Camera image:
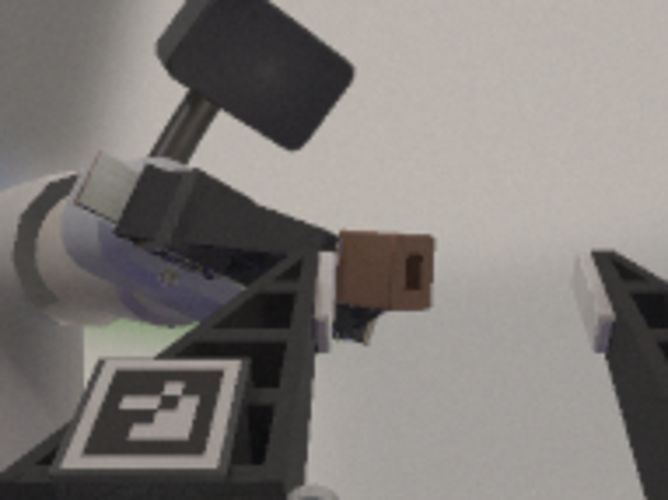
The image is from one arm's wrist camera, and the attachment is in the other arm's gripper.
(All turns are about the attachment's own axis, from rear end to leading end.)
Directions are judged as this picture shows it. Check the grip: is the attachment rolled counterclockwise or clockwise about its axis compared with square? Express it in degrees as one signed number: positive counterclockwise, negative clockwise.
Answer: 22
